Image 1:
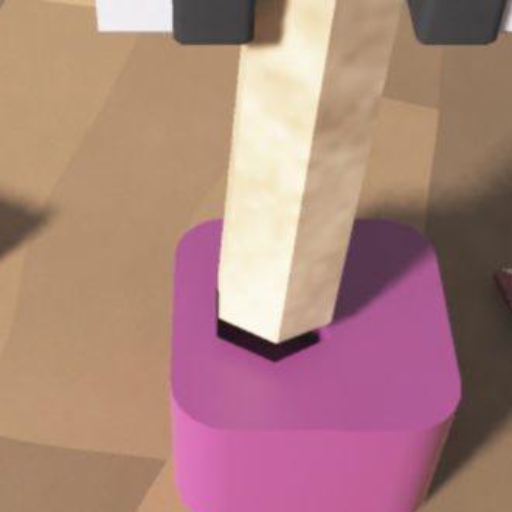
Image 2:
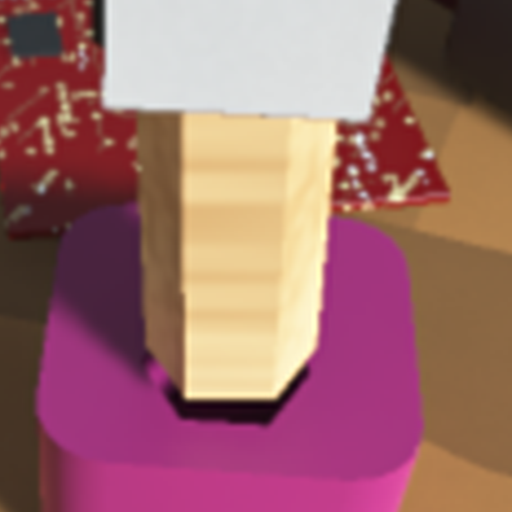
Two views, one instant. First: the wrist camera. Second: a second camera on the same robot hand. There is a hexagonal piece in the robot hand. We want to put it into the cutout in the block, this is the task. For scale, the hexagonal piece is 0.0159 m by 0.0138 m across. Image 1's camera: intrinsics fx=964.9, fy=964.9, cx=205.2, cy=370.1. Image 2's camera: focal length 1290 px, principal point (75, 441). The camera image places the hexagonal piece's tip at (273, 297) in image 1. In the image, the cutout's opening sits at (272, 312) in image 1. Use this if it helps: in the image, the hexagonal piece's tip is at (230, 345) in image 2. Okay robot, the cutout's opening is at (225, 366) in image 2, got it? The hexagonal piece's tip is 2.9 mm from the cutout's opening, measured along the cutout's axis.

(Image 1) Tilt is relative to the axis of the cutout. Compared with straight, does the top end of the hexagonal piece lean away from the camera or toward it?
away
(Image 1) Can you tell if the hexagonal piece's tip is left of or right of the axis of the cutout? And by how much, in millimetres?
0.0 mm
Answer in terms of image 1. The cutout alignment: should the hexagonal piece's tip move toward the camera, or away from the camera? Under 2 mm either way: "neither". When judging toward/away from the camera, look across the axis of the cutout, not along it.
neither
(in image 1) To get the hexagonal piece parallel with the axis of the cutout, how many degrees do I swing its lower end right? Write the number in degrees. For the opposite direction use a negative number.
+3
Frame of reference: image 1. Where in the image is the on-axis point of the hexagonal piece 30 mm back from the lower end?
(307, 86)
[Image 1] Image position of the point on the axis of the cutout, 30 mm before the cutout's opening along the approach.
(288, 121)
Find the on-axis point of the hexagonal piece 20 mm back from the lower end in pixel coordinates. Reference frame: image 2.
(234, 172)
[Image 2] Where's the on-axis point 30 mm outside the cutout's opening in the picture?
(261, 112)
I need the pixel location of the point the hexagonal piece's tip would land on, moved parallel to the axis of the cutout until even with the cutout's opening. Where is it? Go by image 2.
(227, 366)
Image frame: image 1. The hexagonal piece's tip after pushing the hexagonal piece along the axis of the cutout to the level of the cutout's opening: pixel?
(272, 313)
